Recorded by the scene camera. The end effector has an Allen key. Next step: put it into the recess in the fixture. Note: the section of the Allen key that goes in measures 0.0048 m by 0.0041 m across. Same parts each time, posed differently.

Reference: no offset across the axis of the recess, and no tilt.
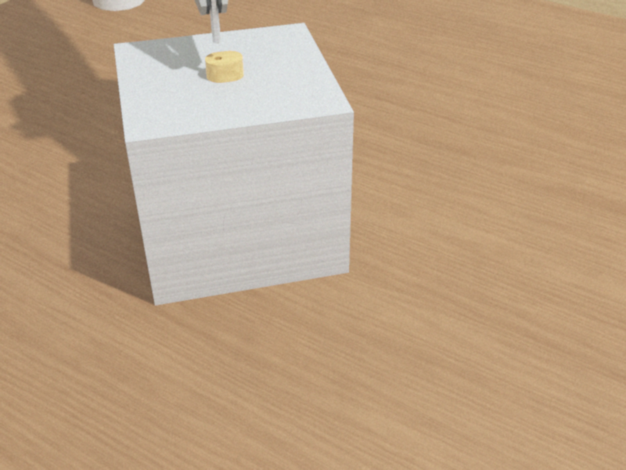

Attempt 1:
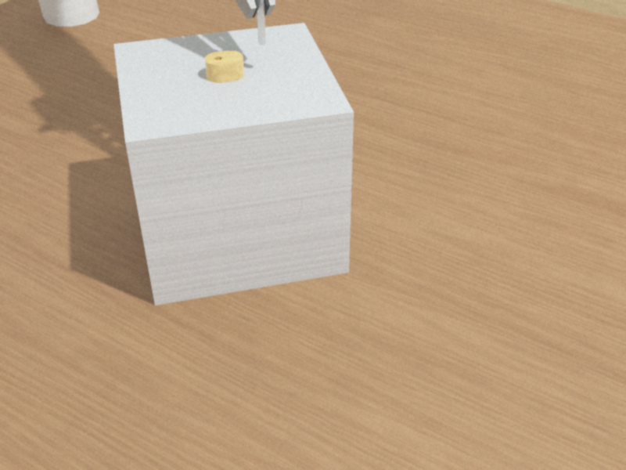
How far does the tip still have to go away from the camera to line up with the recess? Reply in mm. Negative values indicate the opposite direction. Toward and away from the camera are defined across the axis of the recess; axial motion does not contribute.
-3
